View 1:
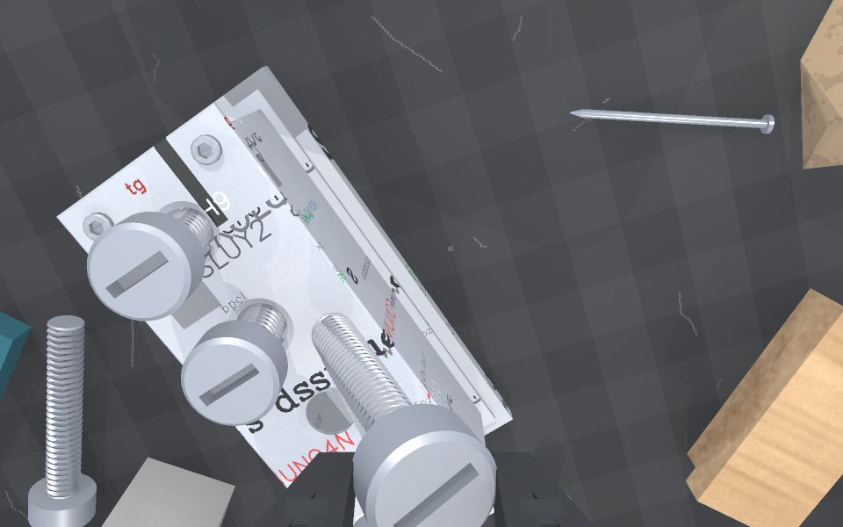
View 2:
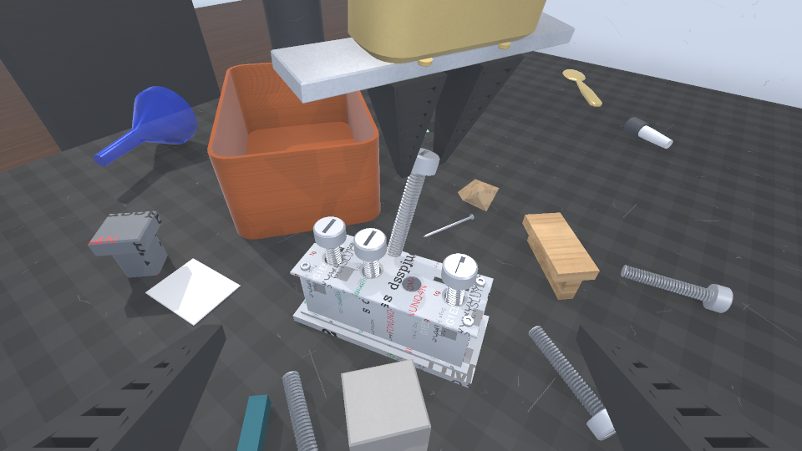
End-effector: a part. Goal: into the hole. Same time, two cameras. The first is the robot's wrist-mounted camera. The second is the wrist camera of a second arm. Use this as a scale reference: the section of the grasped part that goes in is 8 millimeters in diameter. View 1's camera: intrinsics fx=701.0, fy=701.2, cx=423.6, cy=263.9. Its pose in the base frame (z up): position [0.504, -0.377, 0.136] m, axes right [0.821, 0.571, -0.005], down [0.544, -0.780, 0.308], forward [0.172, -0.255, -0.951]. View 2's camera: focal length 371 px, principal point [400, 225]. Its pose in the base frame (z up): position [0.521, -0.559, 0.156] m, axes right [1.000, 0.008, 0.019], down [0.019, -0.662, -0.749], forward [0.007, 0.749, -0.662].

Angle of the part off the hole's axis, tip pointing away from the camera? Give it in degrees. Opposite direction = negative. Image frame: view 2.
-14
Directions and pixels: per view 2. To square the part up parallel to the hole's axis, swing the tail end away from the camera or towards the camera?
towards
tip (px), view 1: [332, 333]
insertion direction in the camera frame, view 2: [-0.02, 0.75, 0.66]
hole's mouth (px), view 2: [411, 282]
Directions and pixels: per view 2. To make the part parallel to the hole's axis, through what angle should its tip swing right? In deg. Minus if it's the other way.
+14
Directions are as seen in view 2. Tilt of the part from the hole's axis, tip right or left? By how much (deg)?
left, 14°
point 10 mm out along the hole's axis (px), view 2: [412, 268]
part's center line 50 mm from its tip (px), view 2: [421, 161]
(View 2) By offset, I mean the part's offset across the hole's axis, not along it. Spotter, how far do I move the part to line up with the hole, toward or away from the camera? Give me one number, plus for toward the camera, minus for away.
+16.0 mm
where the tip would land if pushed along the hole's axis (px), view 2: [393, 257]
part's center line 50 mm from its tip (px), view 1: [424, 480]
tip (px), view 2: [393, 253]
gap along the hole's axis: 0.34 cm
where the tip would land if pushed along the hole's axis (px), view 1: [335, 325]
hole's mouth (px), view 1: [329, 415]
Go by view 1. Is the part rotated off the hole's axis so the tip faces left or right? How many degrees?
left, 17°
